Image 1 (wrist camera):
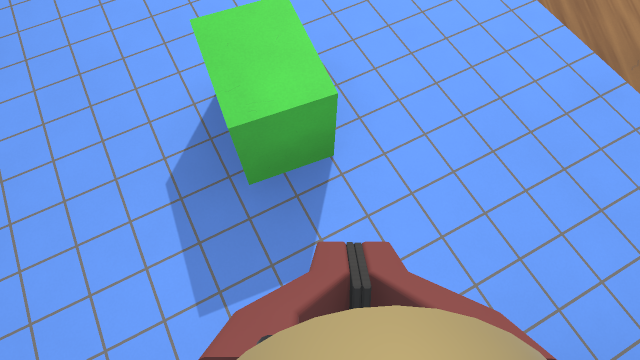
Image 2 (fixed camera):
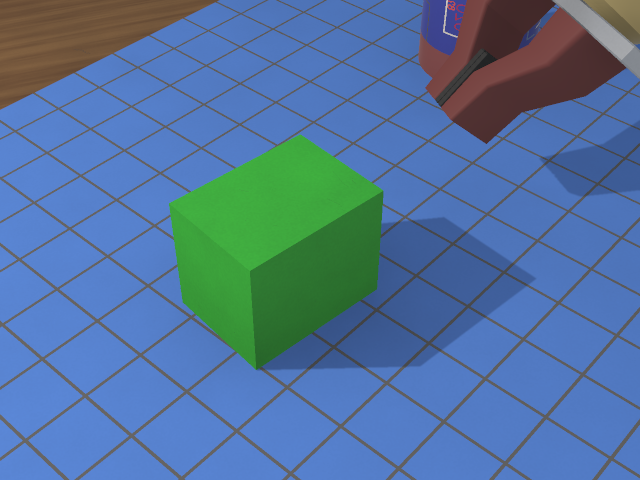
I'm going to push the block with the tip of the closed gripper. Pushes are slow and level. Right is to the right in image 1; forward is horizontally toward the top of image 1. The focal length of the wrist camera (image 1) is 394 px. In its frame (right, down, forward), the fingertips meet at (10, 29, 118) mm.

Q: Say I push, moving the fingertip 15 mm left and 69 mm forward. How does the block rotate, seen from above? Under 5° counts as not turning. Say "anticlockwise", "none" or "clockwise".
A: anticlockwise

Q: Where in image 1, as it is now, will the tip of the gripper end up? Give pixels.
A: (306, 90)
